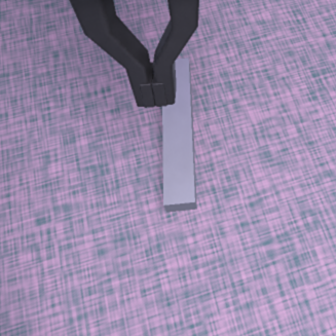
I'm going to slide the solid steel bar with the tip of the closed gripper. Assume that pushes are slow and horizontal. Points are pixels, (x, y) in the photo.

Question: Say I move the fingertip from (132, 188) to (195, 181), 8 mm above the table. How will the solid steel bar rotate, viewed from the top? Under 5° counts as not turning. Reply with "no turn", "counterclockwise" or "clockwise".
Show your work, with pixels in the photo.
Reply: In the photo, it goes mostly right.
The center of mass is at (178, 129).
The push's line passes below the center of mass.
Pushing right, below the center of mass, turns it counterclockwise.
Answer: counterclockwise
